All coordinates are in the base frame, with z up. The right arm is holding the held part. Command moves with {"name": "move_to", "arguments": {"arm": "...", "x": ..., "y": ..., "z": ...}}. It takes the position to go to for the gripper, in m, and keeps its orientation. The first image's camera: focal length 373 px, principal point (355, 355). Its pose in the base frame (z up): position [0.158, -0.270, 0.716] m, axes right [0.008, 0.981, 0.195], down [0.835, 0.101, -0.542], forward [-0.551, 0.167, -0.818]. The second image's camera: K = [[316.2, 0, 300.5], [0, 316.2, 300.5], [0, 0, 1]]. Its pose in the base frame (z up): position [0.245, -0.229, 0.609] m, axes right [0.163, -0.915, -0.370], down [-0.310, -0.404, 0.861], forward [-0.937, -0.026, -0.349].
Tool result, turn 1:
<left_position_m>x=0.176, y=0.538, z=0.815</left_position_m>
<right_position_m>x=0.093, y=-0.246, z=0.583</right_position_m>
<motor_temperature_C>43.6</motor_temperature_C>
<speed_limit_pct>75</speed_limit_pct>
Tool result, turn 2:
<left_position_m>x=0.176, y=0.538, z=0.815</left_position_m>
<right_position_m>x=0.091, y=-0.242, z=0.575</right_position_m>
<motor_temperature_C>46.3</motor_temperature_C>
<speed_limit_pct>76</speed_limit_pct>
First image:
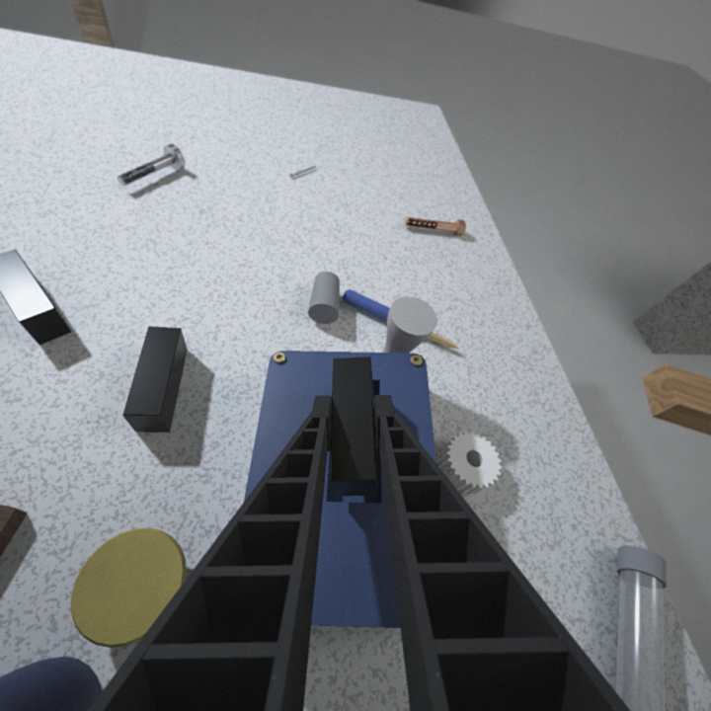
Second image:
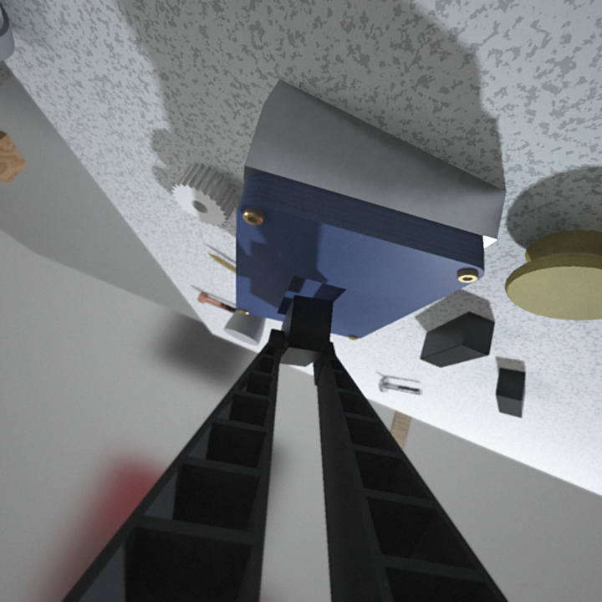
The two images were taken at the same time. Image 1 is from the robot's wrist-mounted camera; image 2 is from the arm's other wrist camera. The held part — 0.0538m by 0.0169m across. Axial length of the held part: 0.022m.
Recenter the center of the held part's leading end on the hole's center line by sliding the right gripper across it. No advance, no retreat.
{"name": "move_to", "arguments": {"arm": "right", "x": 0.089, "y": -0.242, "z": 0.575}}
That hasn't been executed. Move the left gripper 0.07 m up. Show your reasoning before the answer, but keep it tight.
Now at x=0.176, y=0.538, z=0.815
Move by x=0.000, y=0.000, z=0.070
x: 0.176 + 0.000 = 0.176
y: 0.538 + 0.000 = 0.538
z: 0.815 + 0.070 = 0.885
=> {"name": "move_to", "arguments": {"arm": "left", "x": 0.176, "y": 0.538, "z": 0.885}}
